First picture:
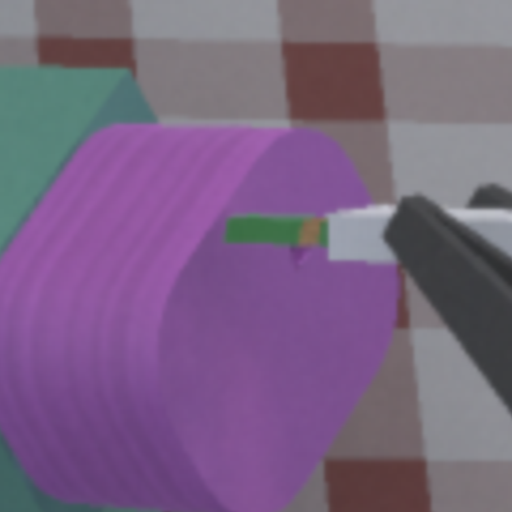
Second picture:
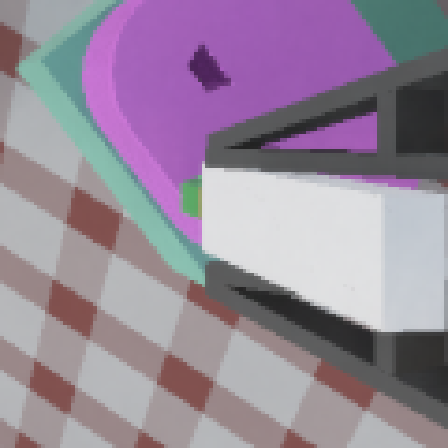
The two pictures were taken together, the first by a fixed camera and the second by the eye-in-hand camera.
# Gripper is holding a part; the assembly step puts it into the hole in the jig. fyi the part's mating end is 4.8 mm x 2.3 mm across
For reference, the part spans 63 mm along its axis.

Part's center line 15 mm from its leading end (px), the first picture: [369, 232]
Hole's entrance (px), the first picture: [303, 239]
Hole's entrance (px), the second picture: [207, 70]
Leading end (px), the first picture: [238, 227]
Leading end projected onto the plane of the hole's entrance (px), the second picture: [185, 195]
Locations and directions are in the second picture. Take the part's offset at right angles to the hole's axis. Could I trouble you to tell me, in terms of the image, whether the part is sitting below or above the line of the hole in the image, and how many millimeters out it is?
Below, 14 mm
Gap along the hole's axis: 3 mm
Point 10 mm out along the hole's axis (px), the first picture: [389, 243]
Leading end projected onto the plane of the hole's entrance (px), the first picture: [213, 226]
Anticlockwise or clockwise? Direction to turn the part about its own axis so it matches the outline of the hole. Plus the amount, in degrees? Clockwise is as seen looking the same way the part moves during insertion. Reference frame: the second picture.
38° anticlockwise
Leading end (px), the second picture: [191, 197]
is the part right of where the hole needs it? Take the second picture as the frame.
no
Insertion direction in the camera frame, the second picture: [-0.13, -0.01, 0.99]
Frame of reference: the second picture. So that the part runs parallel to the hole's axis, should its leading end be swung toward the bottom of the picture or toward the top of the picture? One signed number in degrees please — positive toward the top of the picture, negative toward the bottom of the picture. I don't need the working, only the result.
0
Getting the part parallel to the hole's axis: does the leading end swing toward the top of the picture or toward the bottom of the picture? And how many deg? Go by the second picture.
0°
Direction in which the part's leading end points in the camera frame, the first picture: [-0.74, 0.00, 0.67]
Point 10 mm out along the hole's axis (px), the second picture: [230, 68]
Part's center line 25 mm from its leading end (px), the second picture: [253, 215]
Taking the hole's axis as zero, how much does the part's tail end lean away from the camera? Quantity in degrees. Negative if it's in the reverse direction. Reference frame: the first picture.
0
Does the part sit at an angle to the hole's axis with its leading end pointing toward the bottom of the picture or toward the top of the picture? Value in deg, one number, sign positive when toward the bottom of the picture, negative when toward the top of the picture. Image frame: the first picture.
0
